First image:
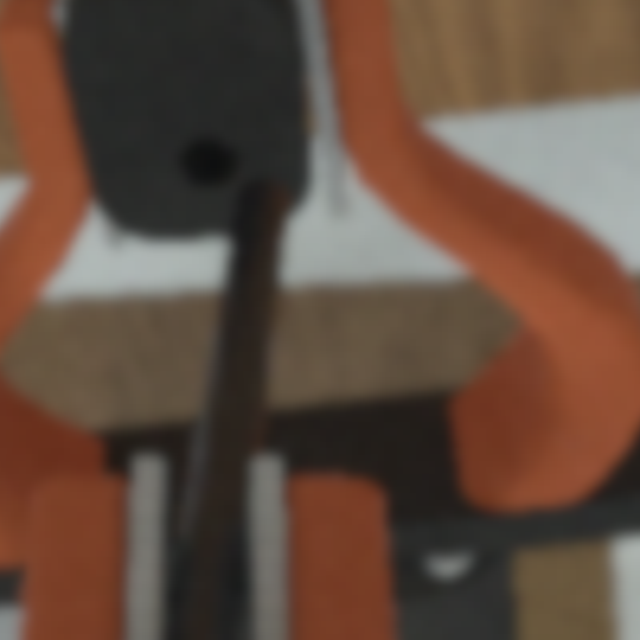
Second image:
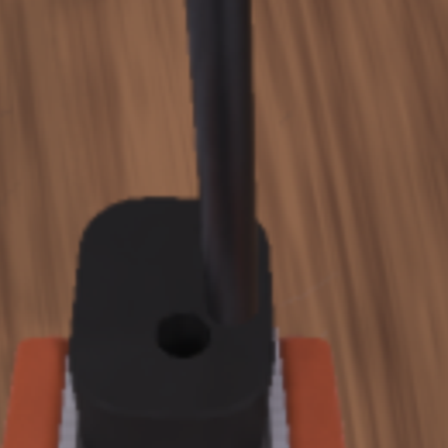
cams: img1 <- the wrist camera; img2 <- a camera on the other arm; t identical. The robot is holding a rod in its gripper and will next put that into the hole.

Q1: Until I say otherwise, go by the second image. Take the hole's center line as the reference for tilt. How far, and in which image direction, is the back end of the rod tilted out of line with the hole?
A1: 4° to the left
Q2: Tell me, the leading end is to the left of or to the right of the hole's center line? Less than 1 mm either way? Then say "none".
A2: right
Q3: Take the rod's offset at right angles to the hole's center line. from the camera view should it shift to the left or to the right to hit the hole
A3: to the left
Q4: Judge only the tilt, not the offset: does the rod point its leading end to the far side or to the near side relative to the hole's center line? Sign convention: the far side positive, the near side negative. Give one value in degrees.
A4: -8
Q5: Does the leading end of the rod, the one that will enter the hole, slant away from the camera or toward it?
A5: toward
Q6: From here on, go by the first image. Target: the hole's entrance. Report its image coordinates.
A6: (210, 163)
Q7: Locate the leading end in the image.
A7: (262, 201)
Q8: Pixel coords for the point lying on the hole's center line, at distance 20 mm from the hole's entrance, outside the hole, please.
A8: (209, 321)
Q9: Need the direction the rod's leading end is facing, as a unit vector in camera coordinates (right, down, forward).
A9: [0.07, -0.64, 0.76]
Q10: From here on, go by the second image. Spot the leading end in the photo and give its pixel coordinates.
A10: (231, 307)
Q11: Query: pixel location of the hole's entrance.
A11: (183, 333)
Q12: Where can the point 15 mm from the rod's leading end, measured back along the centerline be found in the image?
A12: (226, 170)
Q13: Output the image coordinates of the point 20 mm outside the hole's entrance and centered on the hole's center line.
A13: (184, 185)
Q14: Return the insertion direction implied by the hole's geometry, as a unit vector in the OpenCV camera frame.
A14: [0.01, 0.55, 0.83]
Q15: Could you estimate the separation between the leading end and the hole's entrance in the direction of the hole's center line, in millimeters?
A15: 5.2
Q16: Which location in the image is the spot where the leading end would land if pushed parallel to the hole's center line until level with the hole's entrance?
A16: (229, 340)
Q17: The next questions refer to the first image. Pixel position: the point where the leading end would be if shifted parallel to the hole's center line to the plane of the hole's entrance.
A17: (261, 163)
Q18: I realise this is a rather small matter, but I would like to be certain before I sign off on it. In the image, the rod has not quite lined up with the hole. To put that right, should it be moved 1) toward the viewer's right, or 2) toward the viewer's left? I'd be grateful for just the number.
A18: 2
